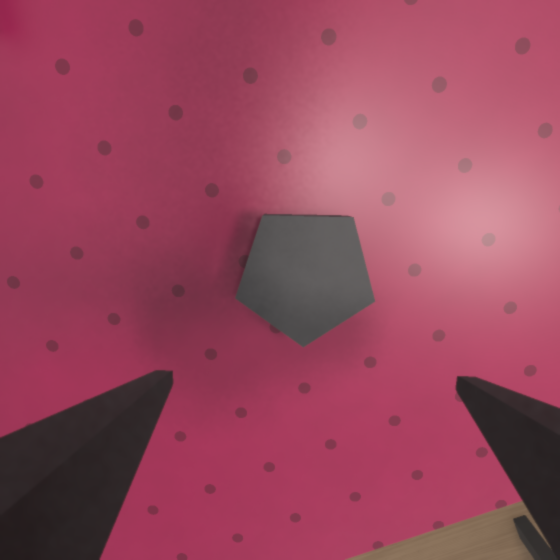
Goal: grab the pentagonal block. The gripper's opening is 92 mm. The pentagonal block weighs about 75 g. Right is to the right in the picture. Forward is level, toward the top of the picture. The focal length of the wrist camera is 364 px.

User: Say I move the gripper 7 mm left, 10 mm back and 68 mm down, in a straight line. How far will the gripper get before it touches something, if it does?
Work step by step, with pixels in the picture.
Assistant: Path of the gripper's tip: (313, 379) to (290, 332)
Height above the table: 109 mm to 41 mm
Nothing is in the way.
Answer: All the way

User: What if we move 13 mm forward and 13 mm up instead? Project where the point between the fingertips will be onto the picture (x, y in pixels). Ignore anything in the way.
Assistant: (318, 359)

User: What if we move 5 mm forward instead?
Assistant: (314, 366)

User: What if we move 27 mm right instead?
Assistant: (397, 380)

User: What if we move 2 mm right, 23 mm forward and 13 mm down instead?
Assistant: (319, 300)

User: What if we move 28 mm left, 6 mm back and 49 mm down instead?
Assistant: (245, 338)

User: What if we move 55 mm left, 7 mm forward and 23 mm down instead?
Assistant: (165, 334)

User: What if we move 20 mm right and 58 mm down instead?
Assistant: (346, 320)

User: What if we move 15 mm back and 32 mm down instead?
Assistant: (307, 375)
